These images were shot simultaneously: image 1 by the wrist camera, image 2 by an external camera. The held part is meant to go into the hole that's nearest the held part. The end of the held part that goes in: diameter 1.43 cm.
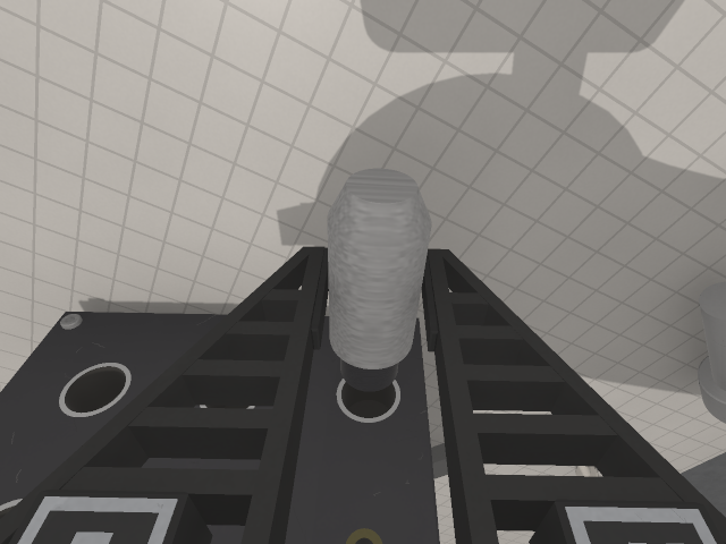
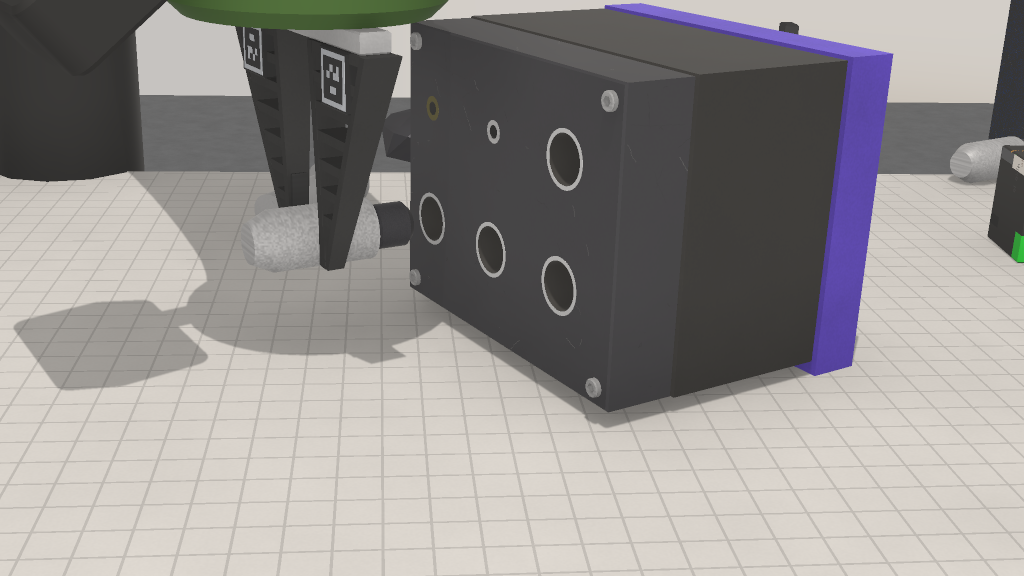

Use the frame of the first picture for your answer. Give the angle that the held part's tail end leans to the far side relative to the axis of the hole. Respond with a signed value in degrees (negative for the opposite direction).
0

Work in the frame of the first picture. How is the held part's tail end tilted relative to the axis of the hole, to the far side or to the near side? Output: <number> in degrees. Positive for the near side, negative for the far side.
0

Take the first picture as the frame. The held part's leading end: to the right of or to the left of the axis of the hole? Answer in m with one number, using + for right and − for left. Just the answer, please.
0.0000

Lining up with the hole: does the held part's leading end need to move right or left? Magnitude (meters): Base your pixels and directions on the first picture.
0.0000 m
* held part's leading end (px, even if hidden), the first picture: (368, 372)
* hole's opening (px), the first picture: (368, 393)
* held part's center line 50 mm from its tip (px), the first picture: (380, 201)
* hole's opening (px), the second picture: (431, 218)
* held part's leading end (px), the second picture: (407, 222)
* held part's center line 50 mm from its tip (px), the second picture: (258, 242)
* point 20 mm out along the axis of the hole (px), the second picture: (376, 226)
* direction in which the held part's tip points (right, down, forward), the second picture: [0.86, -0.15, 0.48]
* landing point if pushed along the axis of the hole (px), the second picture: (431, 218)
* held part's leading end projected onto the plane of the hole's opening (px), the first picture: (368, 393)

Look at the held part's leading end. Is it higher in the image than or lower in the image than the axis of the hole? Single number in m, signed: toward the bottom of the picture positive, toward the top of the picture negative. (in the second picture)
0.0000
